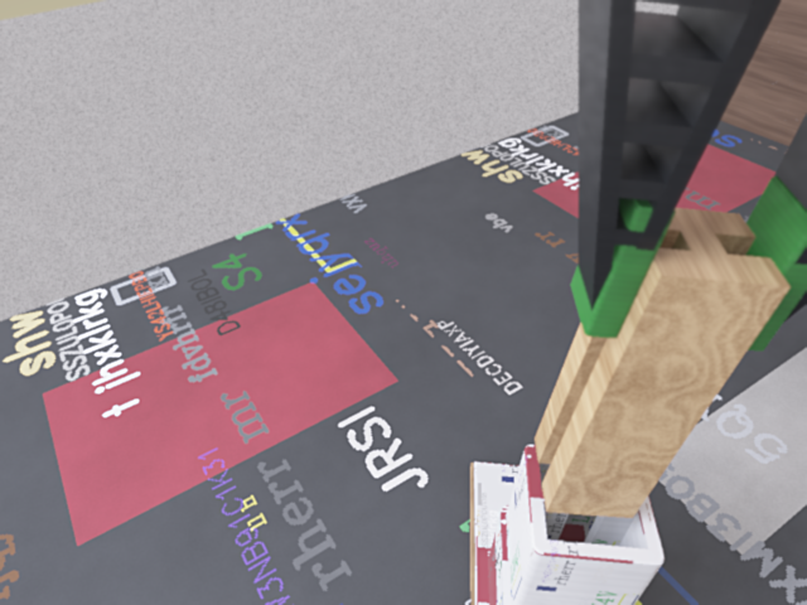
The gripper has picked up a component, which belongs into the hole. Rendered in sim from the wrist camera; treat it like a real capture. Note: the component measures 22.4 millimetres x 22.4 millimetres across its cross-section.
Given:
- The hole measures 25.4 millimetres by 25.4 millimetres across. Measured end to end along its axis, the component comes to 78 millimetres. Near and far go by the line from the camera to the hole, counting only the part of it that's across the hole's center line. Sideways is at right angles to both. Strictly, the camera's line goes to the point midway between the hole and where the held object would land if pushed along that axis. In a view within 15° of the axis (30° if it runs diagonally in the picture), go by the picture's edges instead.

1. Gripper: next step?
Tilt the component's tail end 3.1° left, pivoting on its leading end. Turn it 2.9° clockwise, as seen from its tail end. Move the component 4 mm right and 3 mm toward the camera. Then push it straight in.
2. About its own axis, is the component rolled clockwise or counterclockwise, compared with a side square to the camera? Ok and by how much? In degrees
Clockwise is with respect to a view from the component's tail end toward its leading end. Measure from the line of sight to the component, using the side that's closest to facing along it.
counterclockwise, 32.4°
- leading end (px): (581, 476)
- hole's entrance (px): (589, 499)
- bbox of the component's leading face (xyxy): [534, 439, 632, 516]
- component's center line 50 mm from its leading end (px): (647, 348)
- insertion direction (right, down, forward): [-0.03, 0.75, 0.66]
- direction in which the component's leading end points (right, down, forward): [-0.09, 0.74, 0.67]
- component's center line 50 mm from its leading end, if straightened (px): (634, 345)
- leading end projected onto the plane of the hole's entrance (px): (578, 483)
